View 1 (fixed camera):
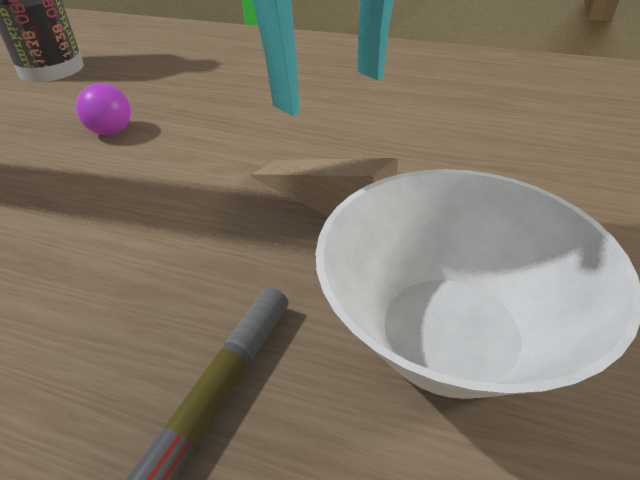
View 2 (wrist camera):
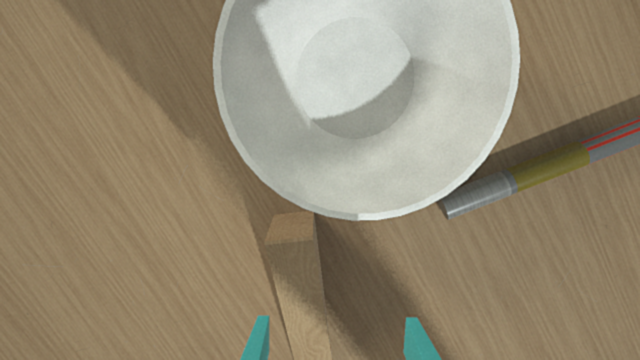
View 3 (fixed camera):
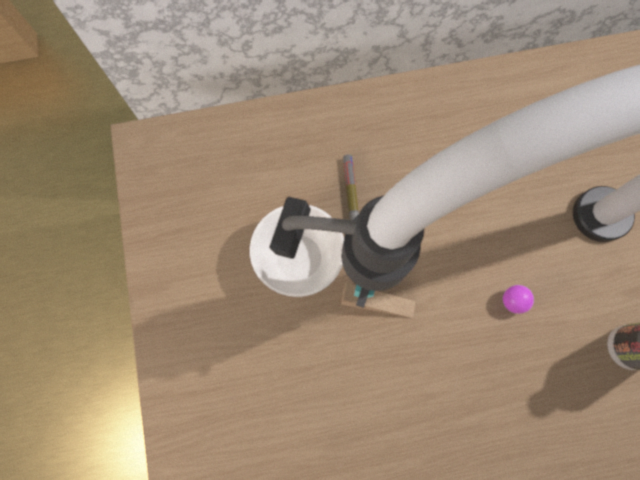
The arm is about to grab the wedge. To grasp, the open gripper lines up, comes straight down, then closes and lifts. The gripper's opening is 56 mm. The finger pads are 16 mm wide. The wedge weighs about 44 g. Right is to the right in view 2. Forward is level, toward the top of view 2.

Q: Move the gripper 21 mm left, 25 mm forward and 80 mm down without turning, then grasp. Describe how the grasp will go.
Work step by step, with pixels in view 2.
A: Open fingertips: (249, 217) and (342, 219)
Their height above the table: 16 mm
Way in: clear.
The fingers overlap it by 32 mm from their tips.
Width at the pads: 25 mm
Once gripped, the pads press on it head-on.
Weight: about 44 g
Center of mass: (300, 280), 38 mm horizontally from the middle of where it's gripped
The pads can hold that.
Answer: It's held firmly, and lifts cleanly.

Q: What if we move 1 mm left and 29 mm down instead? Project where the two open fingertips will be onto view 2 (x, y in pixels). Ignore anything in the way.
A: (274, 297) and (389, 299)

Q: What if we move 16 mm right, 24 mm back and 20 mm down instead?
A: (310, 352) and (427, 354)
